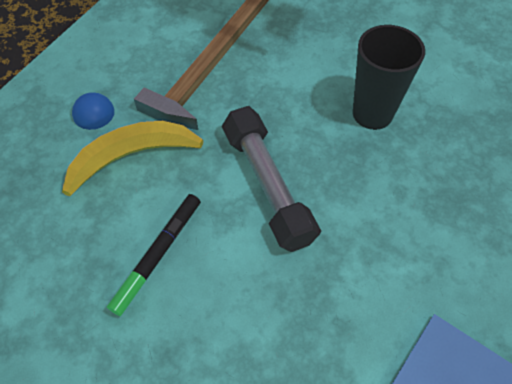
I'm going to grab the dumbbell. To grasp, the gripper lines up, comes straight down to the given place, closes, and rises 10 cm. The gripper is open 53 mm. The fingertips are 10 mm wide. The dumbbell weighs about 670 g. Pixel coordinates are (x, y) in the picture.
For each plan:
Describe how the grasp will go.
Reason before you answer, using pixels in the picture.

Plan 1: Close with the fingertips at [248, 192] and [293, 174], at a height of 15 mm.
Way in: clear.
The fingers overlap it by 16 mm from their tips.
Width at the pads: 23 mm
Once gripped, the pads press on it head-on.
Weight: about 670 g
Center of mass: [268, 175], 8 mm horizontally from the middle of where it's gripped
The pads can hold that.
Answer: It's held firmly, and lifts cleanly.
